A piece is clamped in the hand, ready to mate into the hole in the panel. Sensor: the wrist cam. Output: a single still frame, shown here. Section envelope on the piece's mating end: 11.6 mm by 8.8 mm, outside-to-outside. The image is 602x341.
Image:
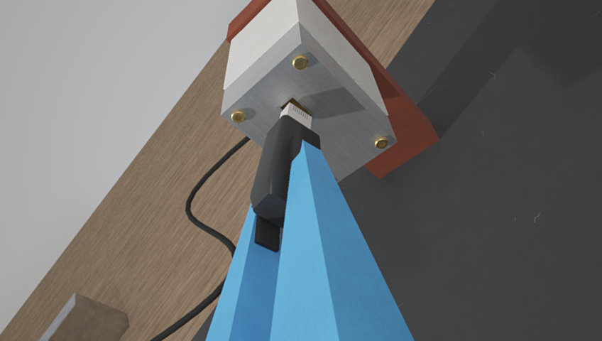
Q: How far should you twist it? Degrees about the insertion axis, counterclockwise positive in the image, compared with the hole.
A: -12

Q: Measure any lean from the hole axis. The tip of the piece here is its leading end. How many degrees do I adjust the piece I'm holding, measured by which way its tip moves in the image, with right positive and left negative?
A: -9°
